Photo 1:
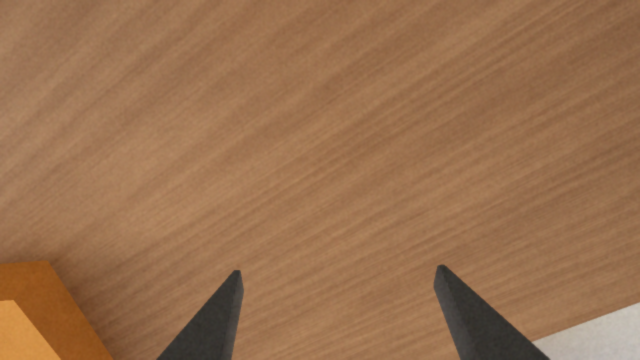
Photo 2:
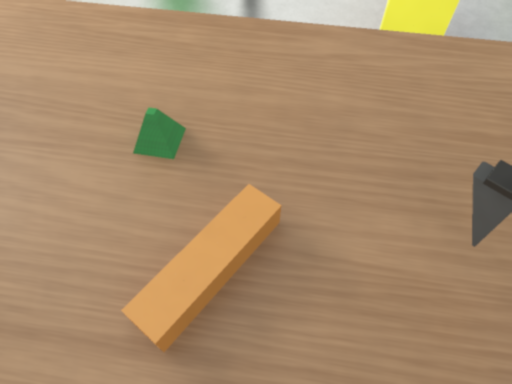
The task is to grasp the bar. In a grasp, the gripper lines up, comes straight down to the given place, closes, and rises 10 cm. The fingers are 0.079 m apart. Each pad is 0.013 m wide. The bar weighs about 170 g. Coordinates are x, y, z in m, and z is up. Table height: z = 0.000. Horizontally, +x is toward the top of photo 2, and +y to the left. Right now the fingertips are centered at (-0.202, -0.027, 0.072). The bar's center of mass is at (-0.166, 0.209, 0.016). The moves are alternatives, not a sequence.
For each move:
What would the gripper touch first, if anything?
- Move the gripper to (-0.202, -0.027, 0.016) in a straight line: Nothing
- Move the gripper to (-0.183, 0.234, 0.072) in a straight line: Nothing
